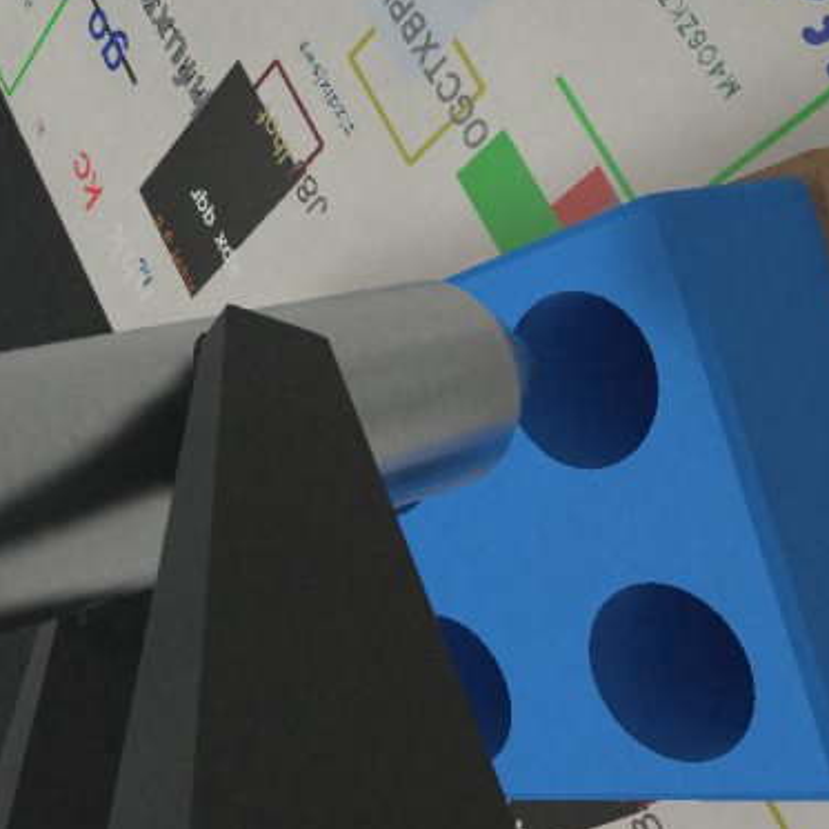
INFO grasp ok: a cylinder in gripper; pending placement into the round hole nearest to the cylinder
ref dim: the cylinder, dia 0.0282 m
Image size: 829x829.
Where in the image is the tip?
(512, 364)
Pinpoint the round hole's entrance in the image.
(577, 380)
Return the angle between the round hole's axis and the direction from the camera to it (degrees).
36
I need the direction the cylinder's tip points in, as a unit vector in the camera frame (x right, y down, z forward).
[0.76, -0.17, 0.63]
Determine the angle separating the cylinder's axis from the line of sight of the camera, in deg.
39
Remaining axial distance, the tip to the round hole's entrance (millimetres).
29.6 mm
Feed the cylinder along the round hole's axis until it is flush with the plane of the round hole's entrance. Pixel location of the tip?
(630, 335)
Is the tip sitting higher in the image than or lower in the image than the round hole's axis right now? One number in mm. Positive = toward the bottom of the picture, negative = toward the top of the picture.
-4.9
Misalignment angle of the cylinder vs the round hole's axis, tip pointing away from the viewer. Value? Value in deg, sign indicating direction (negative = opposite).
0
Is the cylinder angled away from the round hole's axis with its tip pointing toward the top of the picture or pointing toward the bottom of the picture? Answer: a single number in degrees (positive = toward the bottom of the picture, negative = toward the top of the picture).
0
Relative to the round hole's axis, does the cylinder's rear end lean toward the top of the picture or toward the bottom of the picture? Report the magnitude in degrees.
0°
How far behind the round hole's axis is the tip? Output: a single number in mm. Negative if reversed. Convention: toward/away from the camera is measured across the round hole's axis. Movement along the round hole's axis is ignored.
-11.7
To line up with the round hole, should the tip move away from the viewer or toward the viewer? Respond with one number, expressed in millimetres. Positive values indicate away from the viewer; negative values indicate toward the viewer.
11.7
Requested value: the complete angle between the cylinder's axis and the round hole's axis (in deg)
0
